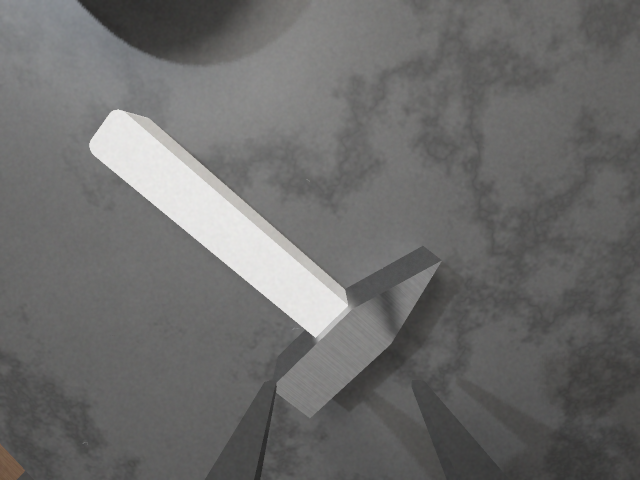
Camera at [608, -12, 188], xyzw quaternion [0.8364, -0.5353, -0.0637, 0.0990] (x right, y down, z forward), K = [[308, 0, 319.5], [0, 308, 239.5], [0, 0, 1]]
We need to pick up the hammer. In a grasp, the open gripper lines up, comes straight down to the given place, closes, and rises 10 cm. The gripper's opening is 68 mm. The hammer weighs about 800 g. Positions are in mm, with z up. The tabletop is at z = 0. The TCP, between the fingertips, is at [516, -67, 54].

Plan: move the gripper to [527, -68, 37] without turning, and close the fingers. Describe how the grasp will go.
The fingers miss it, and close on air.

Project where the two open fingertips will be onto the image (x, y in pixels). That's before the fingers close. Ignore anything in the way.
[289, 347] and [412, 346]

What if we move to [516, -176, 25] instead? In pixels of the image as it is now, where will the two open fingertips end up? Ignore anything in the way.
[441, 414] and [549, 413]

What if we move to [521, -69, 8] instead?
[291, 329] and [396, 329]
